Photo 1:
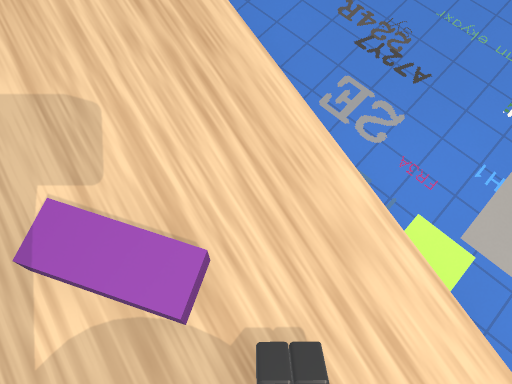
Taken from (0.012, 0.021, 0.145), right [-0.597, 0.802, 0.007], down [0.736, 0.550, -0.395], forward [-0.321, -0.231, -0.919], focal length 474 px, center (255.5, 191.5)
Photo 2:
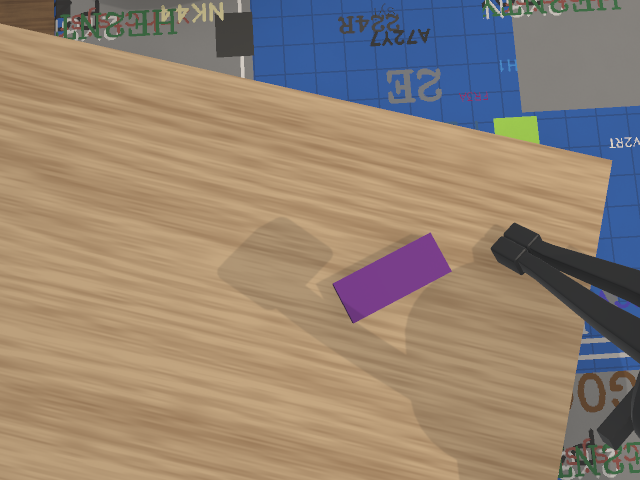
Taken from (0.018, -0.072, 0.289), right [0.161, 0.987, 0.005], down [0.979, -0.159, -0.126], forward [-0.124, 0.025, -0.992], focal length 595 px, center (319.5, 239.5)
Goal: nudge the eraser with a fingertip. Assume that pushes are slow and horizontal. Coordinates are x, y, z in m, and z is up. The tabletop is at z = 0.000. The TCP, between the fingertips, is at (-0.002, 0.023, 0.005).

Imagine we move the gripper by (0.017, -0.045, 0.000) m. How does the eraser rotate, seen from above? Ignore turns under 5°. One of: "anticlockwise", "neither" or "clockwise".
clockwise

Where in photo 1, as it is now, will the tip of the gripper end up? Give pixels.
(126, 309)

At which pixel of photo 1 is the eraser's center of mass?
(115, 260)

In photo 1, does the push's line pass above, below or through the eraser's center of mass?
Below it
